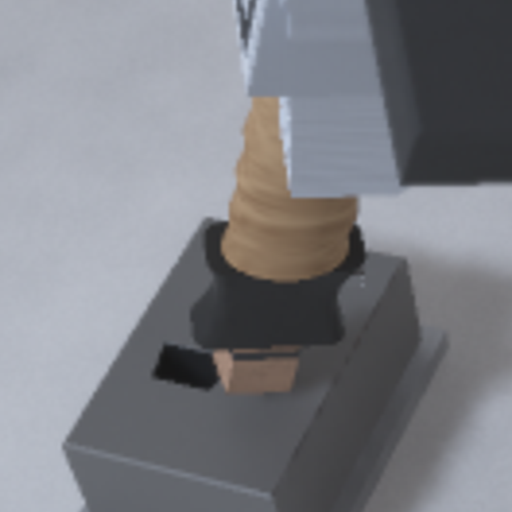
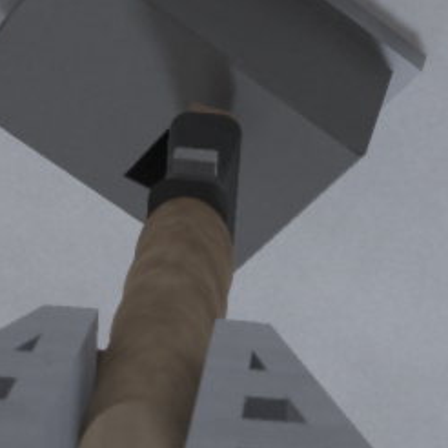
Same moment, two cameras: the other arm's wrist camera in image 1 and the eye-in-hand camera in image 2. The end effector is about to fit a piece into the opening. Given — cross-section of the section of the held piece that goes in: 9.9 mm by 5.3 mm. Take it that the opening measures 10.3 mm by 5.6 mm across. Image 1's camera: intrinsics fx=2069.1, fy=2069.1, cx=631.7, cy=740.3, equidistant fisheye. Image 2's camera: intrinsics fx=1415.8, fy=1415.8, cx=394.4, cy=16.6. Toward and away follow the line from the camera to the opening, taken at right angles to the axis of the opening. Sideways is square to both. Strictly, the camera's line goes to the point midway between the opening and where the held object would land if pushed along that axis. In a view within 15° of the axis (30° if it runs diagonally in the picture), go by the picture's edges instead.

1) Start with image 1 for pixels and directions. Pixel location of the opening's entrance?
(190, 366)
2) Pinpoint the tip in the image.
(255, 375)
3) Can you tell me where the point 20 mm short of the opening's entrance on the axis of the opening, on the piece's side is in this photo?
(155, 257)
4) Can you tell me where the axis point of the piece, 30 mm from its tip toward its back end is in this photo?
(288, 230)
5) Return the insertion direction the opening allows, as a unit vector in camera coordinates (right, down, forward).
[0.04, 0.50, 0.86]
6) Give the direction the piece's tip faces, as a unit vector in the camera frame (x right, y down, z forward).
[-0.27, 0.38, 0.88]
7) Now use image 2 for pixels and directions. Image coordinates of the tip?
(213, 143)
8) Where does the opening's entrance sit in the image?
(165, 166)
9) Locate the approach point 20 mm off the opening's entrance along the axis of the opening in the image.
(103, 289)
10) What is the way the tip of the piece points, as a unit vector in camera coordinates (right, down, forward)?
[-0.02, -0.34, 0.94]
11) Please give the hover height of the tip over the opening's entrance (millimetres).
3 mm
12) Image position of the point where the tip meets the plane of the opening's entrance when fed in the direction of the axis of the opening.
(222, 125)
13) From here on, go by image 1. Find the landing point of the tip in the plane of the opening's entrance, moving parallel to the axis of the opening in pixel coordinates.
(260, 392)
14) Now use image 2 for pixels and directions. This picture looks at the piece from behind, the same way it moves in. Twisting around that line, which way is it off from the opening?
Counterclockwise.
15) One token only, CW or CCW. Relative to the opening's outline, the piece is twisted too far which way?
CCW
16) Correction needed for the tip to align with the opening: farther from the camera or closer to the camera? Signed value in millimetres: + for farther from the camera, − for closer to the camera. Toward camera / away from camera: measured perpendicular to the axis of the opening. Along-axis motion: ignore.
10
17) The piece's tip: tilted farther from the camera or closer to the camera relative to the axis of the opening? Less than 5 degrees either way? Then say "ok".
farther
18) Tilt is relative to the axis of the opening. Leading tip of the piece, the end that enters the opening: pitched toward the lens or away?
Away
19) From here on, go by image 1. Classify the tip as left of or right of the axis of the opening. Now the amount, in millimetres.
right, 7 mm
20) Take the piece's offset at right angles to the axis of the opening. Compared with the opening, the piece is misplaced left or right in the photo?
Right
